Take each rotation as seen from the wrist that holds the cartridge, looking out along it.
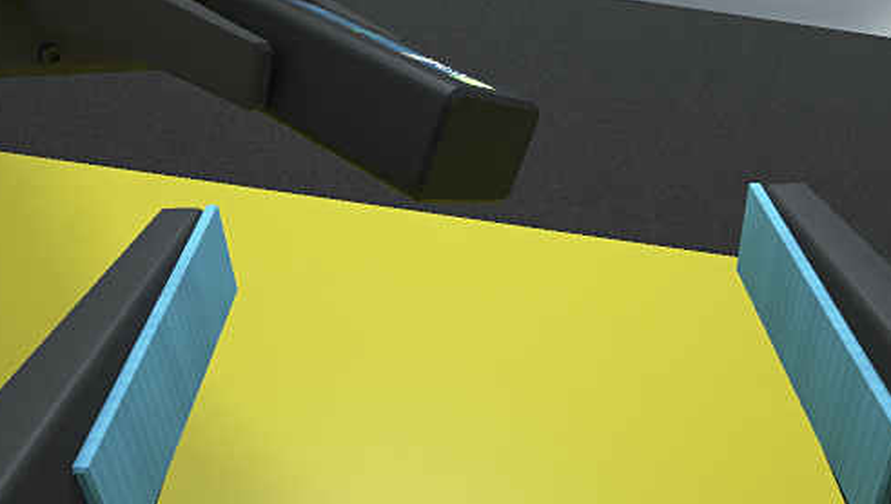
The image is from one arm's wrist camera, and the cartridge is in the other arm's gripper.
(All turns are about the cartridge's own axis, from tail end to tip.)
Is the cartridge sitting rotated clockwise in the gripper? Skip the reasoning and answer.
no

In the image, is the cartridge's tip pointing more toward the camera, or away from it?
toward

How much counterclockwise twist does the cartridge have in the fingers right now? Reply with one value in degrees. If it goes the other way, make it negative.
11
